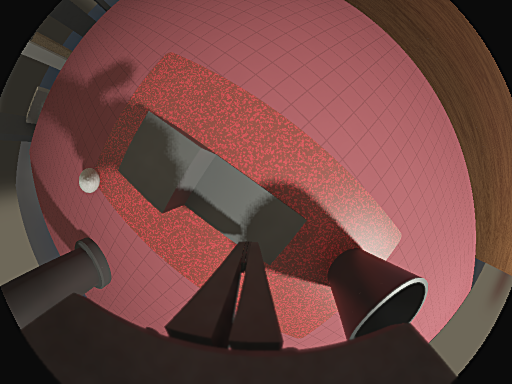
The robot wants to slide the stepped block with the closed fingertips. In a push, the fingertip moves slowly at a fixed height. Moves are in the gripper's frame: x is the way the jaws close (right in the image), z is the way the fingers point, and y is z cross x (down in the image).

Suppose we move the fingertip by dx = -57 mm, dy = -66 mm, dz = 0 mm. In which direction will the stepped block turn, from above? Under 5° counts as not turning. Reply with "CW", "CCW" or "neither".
neither

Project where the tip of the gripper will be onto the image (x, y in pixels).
(181, 167)

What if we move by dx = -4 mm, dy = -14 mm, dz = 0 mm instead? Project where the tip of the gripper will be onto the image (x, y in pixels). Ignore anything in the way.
(243, 229)

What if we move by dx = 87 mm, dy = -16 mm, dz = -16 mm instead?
(355, 230)

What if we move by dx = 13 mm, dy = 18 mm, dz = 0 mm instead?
(264, 263)

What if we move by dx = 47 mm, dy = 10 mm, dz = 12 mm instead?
(299, 250)

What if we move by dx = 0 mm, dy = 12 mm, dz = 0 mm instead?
(248, 258)

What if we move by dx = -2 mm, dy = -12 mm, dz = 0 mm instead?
(245, 232)

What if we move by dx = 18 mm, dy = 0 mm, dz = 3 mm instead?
(269, 243)
